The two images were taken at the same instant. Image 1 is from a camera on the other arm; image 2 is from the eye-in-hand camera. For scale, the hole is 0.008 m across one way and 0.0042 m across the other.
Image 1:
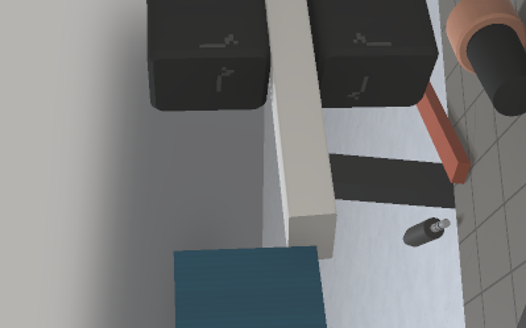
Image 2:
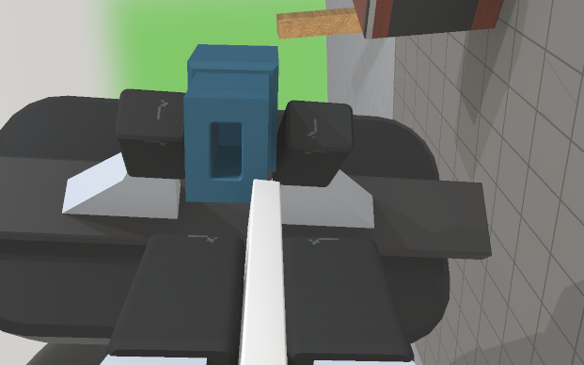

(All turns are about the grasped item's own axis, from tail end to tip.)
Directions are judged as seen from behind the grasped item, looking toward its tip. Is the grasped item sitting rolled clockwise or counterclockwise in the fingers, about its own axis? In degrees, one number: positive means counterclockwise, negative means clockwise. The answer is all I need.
-5
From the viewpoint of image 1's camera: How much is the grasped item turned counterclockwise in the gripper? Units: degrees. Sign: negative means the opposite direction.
5
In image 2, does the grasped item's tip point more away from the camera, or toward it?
away
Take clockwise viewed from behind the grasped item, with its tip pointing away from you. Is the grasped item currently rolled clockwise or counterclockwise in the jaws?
clockwise
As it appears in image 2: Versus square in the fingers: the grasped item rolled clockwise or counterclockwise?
clockwise
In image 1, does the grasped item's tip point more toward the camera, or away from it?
toward
